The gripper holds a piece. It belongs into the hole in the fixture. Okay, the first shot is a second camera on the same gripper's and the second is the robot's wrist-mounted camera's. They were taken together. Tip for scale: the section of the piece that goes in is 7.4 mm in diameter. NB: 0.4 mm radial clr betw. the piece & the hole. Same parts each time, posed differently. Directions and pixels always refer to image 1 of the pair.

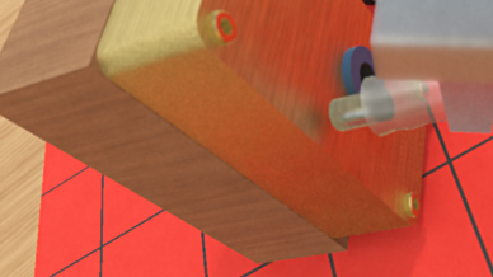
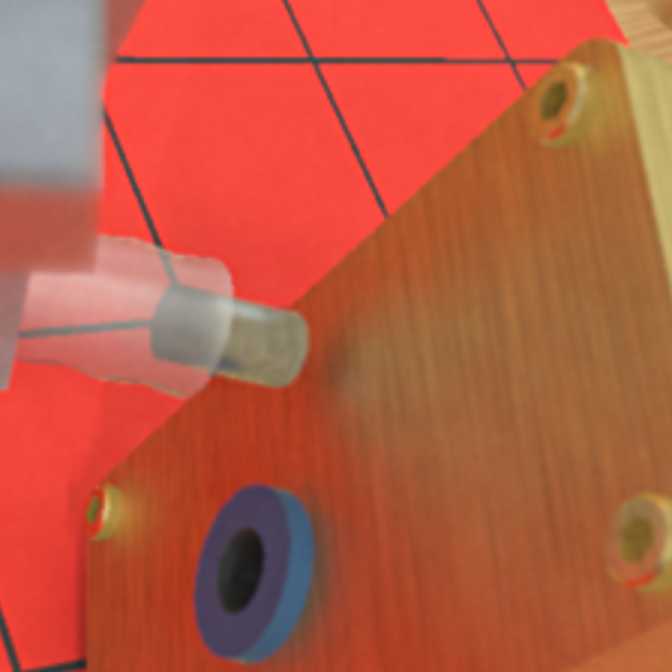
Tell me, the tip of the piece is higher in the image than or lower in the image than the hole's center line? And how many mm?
Lower, 6.8 mm
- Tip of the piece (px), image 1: (337, 115)
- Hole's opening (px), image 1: (368, 78)

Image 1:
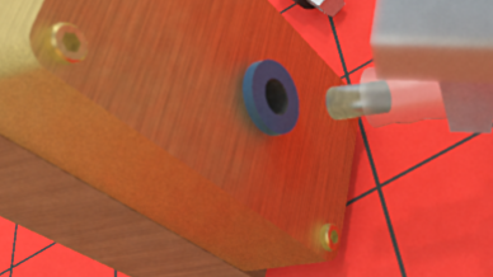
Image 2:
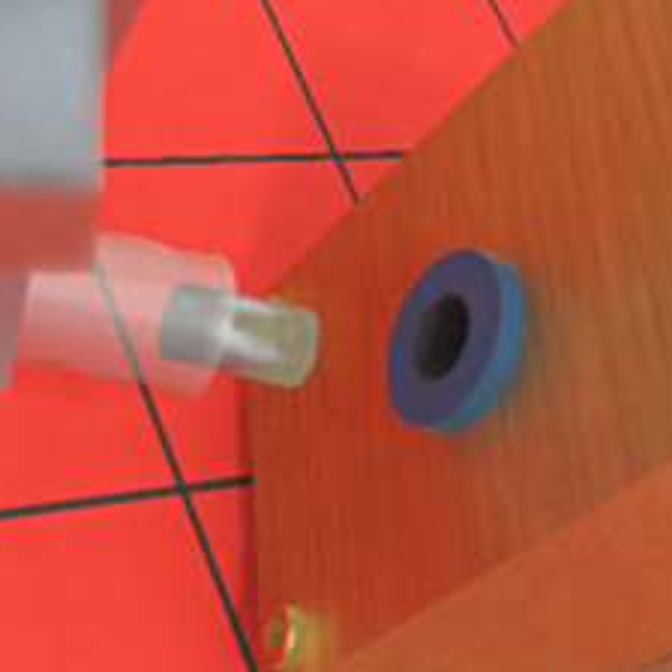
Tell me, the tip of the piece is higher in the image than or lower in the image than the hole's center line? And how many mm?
Lower, 4.4 mm
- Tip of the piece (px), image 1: (333, 103)
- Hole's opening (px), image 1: (276, 96)

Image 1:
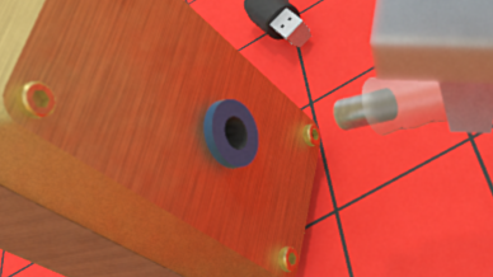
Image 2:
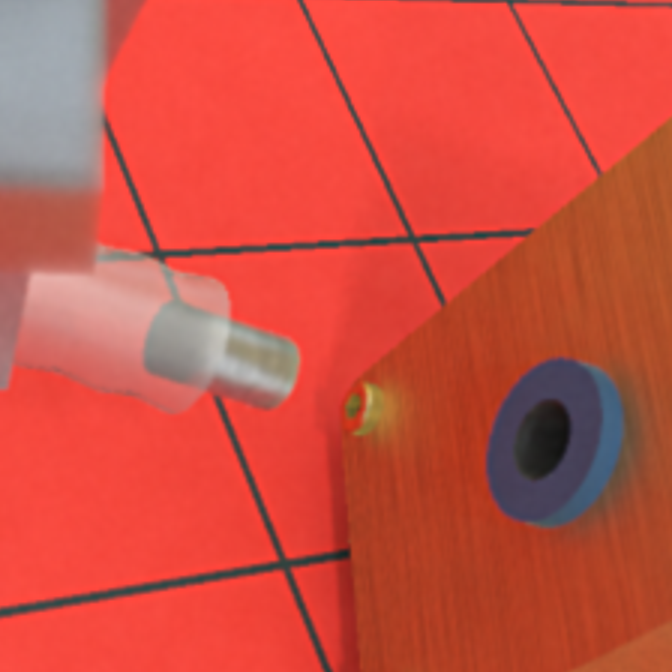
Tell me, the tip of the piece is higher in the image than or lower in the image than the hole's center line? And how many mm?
Lower, 1.3 mm
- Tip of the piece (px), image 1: (342, 115)
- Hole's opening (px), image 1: (236, 132)

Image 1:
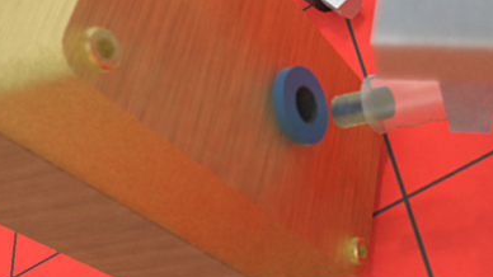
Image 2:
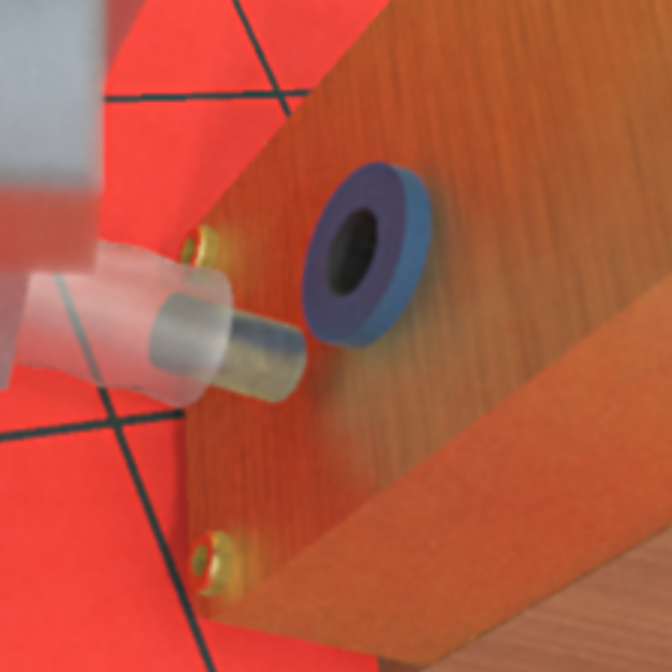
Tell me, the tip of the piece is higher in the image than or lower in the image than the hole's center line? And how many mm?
Lower, 3.1 mm
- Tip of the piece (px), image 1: (339, 112)
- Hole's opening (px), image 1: (306, 104)

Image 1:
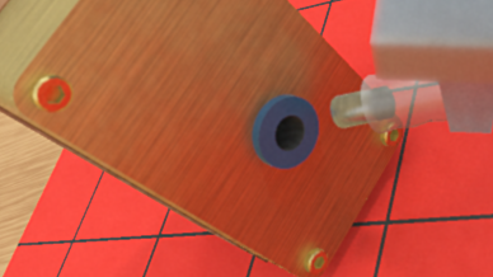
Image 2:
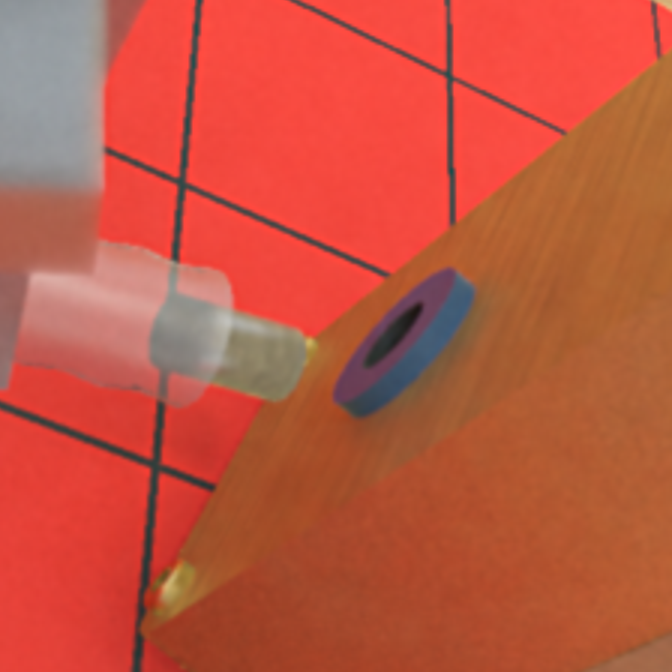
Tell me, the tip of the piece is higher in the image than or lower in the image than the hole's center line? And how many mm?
Higher, 8.0 mm
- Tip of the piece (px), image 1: (339, 112)
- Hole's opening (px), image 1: (290, 133)
